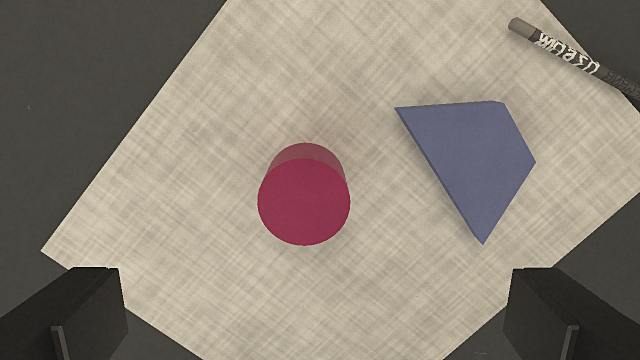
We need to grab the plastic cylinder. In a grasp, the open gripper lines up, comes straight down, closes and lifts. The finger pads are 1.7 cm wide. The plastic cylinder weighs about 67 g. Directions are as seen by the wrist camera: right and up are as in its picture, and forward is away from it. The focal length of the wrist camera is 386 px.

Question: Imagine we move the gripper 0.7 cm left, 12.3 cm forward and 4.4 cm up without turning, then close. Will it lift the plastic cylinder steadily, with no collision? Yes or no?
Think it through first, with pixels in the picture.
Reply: Open fingertips: [226, 147] and [384, 148]
Their height above the table: 2.4 cm
Way in: clear.
The fingers overlap it by 1.6 cm from their tips.
They meet a corner or a slope.
That's too steep for friction to hold.
Answer: No

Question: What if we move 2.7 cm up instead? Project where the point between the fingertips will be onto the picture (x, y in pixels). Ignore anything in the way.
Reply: [316, 178]

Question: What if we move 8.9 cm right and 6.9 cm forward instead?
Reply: [540, 247]

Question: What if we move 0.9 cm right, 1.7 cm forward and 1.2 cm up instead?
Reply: [350, 236]

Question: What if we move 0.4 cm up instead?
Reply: [315, 282]

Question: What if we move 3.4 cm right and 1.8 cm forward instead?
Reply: [443, 279]

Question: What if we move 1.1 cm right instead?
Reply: [364, 300]

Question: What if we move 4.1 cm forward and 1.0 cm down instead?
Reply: [317, 291]

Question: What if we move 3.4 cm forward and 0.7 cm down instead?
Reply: [317, 287]
